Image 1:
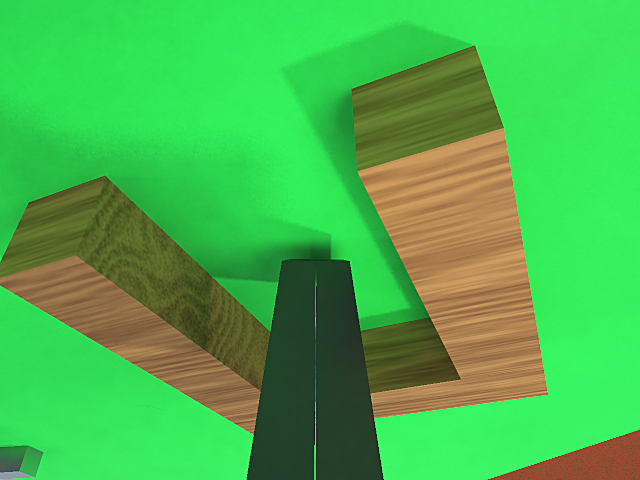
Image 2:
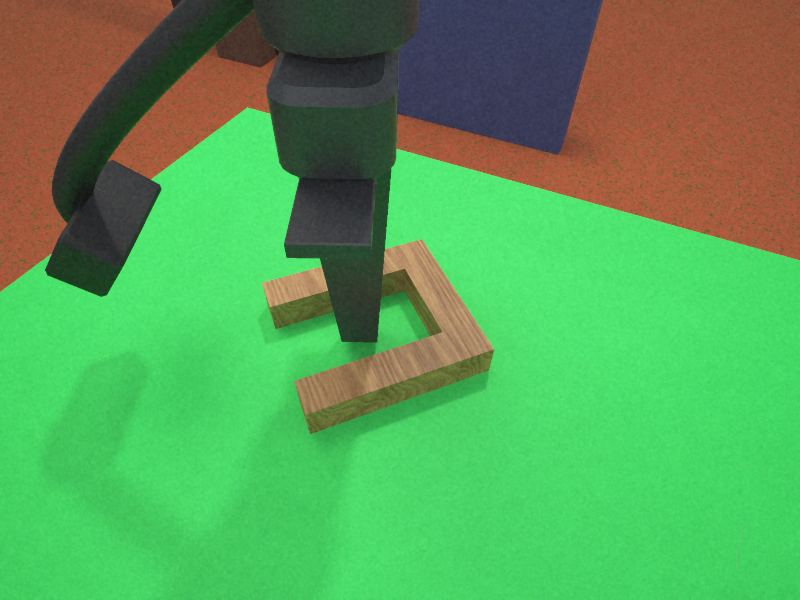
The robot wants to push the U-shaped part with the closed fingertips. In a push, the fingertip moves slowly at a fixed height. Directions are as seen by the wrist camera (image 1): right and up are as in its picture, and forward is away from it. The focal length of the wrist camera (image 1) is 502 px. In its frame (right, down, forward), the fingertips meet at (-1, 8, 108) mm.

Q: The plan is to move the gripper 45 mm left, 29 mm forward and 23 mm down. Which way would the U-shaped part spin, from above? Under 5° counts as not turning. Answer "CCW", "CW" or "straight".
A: CCW

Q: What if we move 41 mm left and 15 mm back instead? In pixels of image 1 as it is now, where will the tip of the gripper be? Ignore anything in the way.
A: (93, 284)
